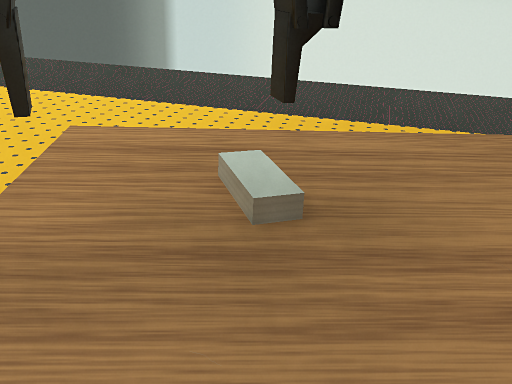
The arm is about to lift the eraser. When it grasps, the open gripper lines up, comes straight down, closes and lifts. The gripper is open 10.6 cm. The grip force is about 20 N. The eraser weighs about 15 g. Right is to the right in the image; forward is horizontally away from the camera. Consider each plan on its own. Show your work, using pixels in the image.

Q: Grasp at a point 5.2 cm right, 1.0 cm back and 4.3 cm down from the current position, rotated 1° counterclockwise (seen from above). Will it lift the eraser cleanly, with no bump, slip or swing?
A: Open fingertips: (162, 224) and (378, 195)
Their height above the table: 0.6 cm
Way in: clear.
The fingers overlap it by 0.8 cm from their tips.
Width at the pads: 2.4 cm
Once gripped, the pads press on it head-on.
Weight: about 15 g
Center of mass: (256, 183), 2.7 cm horizontally from the middle of where it's gripped
The pads can hold that.
Answer: Yes.

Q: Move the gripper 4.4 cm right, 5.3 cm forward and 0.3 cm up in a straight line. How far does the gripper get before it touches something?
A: Path of the gripper's tip: (163, 104) to (262, 76)
Height above the table: 4.9 cm to 5.2 cm
Nothing is in the way.
Answer: All the way

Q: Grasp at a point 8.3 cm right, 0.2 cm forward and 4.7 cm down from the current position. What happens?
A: Open fingertips: (237, 220) and (433, 193)
Their height above the table: 0.2 cm
Way in: clear.
The fingers overlap it by 1.1 cm from their tips.
They meet a corner or a slope.
That's too steep for friction to hold.
Answer: It slips out as the fingers close.

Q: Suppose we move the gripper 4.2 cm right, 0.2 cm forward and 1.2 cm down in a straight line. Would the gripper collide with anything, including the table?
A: Path of the gripper's tip: (163, 104) to (258, 133)
Height above the table: 4.9 cm to 3.7 cm
Nothing is in the way.
Answer: No.

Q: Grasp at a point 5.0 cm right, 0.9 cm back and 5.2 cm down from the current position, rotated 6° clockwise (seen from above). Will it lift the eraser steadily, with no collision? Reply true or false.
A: Open fingertips: (155, 233) and (377, 214)
Their height above the table: -0.2 cm
Way in: a finger hits the table at (154, 220).
Answer: false
